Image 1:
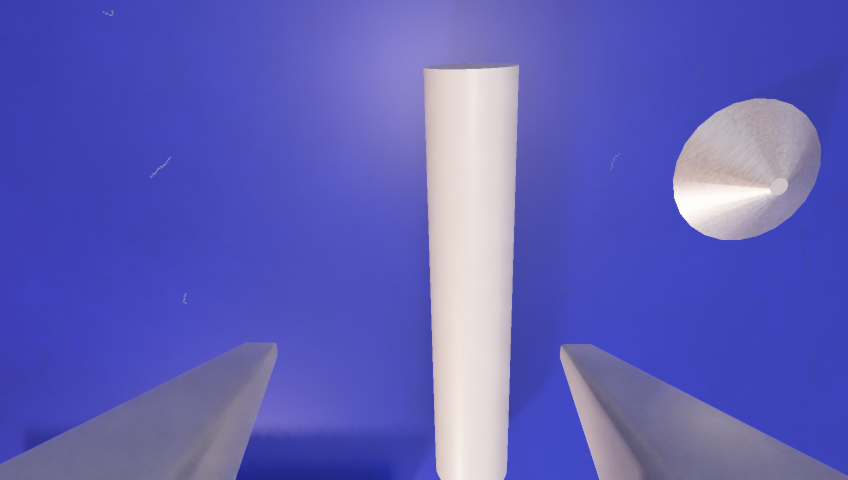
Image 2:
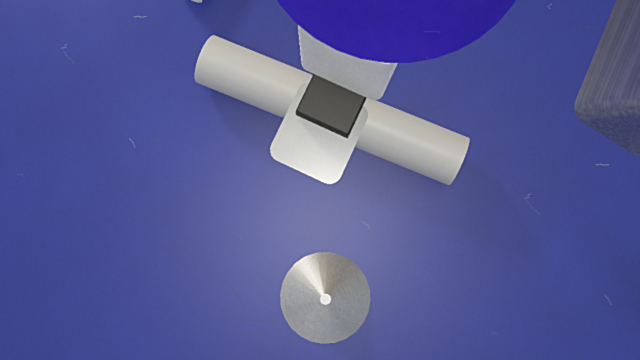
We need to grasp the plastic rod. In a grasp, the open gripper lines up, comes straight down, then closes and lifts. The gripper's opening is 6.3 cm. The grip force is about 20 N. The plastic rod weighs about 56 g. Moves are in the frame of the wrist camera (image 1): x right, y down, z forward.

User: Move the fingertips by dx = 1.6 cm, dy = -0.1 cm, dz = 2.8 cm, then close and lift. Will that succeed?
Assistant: No.

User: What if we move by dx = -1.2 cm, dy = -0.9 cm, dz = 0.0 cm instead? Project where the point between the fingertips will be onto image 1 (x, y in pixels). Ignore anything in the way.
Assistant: [366, 310]

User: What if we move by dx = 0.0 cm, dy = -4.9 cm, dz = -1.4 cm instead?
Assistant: [418, 116]

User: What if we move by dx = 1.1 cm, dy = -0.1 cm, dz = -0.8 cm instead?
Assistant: [469, 352]

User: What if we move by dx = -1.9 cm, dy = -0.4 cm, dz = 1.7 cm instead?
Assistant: [346, 322]

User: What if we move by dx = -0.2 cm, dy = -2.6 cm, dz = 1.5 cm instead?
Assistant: [411, 232]

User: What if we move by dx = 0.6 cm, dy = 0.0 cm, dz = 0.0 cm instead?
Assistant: [445, 349]
